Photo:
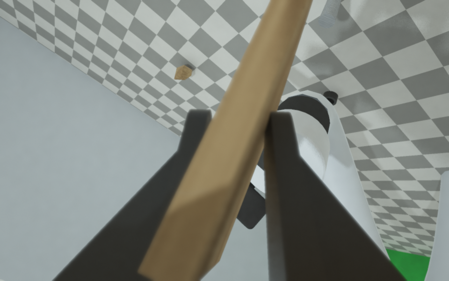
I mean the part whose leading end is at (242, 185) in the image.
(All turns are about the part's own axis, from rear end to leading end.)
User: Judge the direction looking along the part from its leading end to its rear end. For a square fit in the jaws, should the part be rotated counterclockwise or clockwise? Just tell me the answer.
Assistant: clockwise
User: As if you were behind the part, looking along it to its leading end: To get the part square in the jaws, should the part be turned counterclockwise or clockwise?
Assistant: counterclockwise
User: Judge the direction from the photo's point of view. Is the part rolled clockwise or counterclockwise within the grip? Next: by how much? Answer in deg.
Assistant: clockwise, 20°
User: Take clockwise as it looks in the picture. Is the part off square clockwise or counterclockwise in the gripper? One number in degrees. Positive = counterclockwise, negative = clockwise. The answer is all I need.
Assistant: -20
